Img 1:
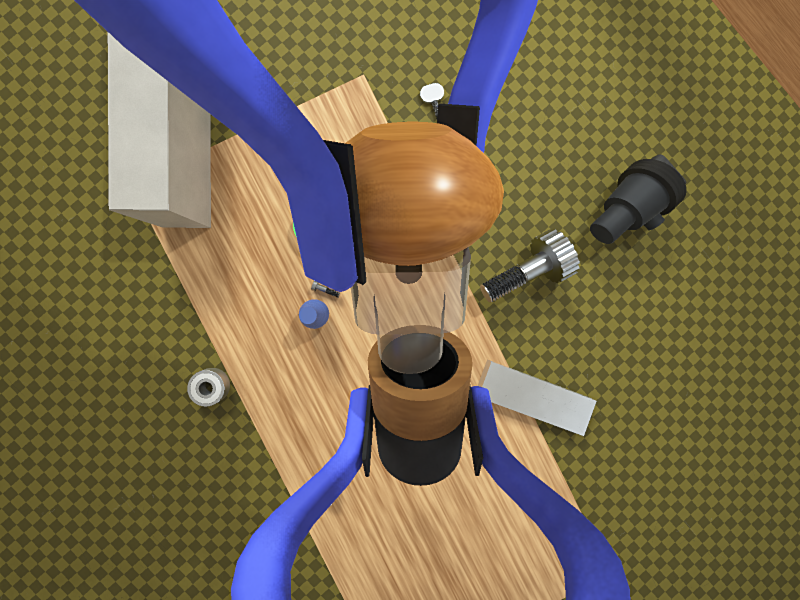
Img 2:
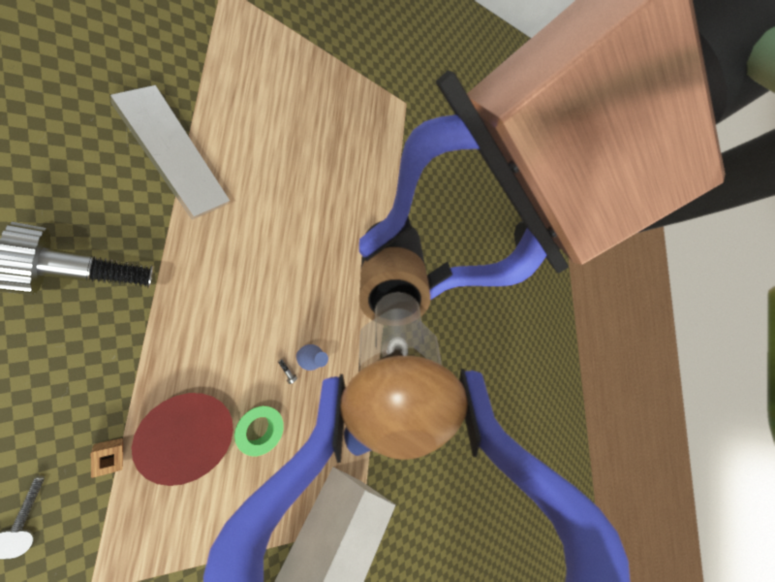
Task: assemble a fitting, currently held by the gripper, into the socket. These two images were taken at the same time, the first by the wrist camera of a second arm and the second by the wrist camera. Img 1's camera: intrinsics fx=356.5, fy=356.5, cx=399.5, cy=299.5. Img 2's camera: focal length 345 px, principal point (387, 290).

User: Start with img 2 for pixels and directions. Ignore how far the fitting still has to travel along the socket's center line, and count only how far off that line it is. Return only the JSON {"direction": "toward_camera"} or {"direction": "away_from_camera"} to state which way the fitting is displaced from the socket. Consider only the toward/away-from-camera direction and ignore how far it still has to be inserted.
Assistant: {"direction": "away_from_camera"}
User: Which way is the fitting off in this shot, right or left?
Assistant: It's off to the right.
